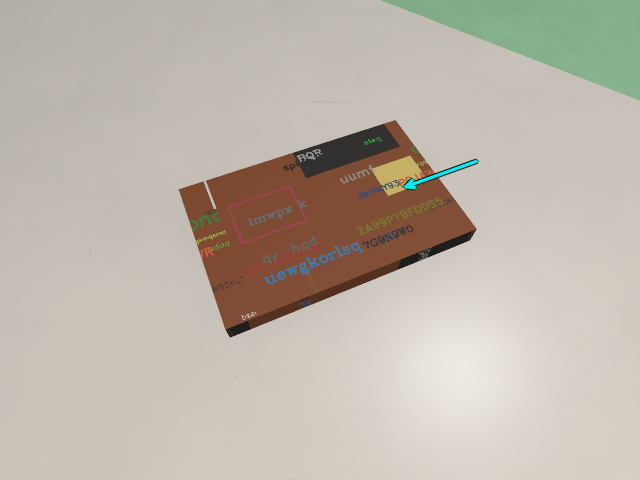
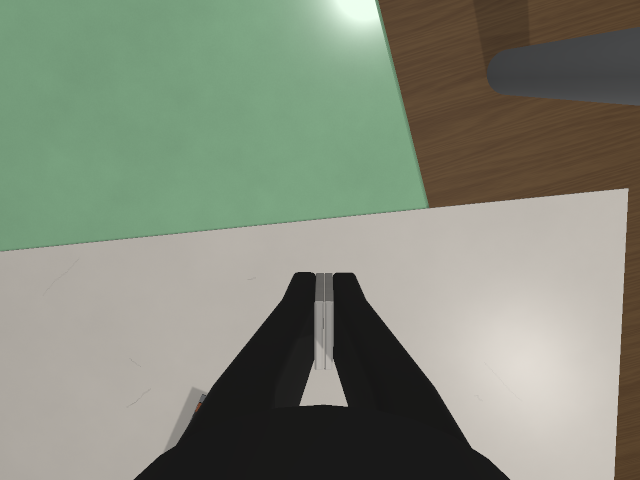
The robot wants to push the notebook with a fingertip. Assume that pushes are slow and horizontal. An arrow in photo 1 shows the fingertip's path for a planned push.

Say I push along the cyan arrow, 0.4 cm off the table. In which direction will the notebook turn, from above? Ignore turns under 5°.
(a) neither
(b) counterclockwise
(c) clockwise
a
